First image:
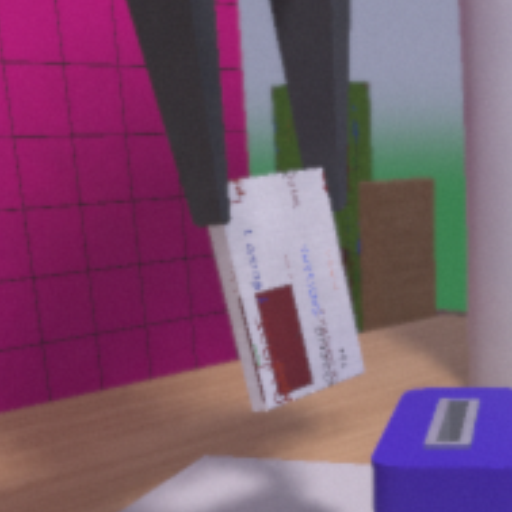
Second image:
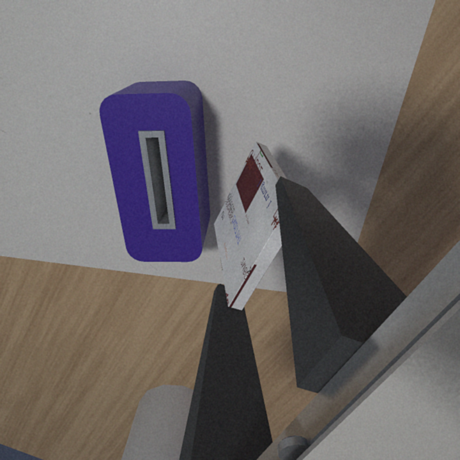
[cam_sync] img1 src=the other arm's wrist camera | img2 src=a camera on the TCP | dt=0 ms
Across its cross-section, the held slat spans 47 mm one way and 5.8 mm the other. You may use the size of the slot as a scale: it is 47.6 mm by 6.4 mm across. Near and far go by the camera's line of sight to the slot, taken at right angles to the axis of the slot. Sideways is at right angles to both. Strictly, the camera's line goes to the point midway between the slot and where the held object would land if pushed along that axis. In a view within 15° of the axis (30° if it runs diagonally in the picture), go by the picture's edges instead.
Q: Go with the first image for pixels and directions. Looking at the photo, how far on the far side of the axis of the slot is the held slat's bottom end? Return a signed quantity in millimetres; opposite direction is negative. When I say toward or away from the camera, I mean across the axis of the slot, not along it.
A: 5
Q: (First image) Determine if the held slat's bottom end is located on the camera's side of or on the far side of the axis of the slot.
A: Far side
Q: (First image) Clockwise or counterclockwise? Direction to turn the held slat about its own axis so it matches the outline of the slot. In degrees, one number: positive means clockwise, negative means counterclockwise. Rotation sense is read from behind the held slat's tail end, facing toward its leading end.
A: -27
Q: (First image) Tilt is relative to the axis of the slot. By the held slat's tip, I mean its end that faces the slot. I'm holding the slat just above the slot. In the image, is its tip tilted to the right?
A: Yes
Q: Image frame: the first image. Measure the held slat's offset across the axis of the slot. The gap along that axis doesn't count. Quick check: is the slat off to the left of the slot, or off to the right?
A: It's off to the left.
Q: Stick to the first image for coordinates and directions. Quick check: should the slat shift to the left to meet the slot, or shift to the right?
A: It should shift to the right.
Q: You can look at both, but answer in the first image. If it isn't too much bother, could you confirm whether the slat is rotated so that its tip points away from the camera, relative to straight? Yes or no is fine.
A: No
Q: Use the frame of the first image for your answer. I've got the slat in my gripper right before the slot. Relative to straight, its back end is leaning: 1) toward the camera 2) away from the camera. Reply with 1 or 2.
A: 2
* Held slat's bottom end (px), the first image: (311, 391)
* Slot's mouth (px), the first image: (453, 419)
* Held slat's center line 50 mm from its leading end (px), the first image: (273, 219)
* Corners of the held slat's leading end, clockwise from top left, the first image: (253, 411), (350, 374), (364, 372), (268, 410)
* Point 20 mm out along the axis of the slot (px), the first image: (453, 352)
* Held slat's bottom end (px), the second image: (238, 186)
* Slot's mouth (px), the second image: (158, 183)
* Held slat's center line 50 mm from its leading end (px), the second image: (258, 242)
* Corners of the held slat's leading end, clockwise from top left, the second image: (255, 141), (266, 146), (224, 227), (213, 223)
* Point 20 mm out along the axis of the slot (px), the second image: (148, 199)
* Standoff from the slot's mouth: 9 mm
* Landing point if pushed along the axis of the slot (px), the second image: (239, 180)
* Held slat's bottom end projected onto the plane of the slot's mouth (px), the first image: (313, 419)
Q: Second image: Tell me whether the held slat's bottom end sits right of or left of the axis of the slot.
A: Right
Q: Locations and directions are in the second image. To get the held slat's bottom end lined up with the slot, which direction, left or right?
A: Left
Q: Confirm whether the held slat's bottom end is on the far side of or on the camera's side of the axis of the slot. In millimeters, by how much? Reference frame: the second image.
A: Camera's side, 18 mm
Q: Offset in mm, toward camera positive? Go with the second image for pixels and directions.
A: 18 mm
